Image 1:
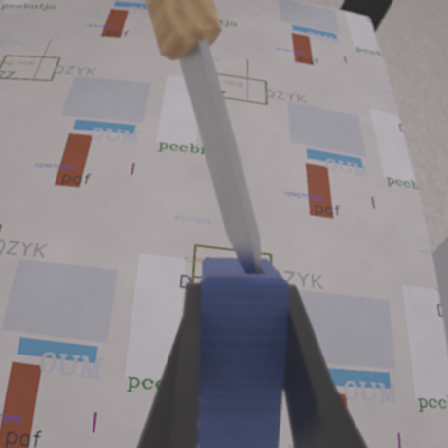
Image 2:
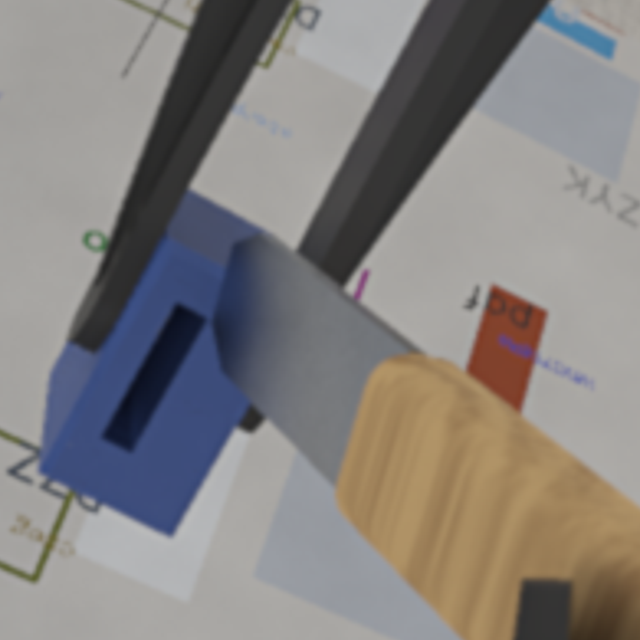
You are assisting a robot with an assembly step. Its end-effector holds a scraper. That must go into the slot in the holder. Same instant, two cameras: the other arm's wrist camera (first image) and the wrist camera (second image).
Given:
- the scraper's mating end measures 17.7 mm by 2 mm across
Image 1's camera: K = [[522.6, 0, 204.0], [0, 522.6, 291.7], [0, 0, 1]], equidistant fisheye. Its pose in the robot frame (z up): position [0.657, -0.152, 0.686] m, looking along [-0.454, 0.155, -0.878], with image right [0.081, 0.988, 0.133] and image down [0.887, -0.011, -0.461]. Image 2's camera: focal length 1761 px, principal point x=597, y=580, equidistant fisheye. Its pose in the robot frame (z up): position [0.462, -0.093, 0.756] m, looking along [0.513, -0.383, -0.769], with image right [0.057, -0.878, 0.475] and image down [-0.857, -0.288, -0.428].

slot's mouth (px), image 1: x=251, y=267
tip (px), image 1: x=250, y=269
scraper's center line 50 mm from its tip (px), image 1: x=192, y=52
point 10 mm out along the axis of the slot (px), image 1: x=253, y=228
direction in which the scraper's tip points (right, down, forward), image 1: [0.26, 0.93, 0.26]
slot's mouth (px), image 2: x=153, y=378
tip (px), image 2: x=225, y=283
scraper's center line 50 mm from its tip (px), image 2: x=390, y=433
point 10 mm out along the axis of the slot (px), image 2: x=155, y=402
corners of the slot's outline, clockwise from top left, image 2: x=176, y=301, x=208, y=318, x=131, y=454, x=99, y=438
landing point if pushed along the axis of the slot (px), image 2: x=224, y=280
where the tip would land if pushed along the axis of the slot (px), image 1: x=250, y=277
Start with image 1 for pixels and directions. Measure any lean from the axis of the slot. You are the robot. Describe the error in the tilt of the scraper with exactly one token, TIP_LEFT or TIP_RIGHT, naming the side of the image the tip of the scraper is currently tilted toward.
TIP_RIGHT
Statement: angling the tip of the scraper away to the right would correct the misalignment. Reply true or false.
false
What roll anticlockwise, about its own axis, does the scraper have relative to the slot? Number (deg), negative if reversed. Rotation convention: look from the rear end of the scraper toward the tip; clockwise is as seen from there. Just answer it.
14.9
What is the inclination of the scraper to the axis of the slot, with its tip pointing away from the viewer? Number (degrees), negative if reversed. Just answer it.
5.9
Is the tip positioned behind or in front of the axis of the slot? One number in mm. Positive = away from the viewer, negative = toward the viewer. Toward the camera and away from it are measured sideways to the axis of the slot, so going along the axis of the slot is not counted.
-15.5
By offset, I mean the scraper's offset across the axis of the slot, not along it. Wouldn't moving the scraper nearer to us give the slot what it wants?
No
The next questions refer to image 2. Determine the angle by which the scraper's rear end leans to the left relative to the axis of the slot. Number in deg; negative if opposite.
-15.5
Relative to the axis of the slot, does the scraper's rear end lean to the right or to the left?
right
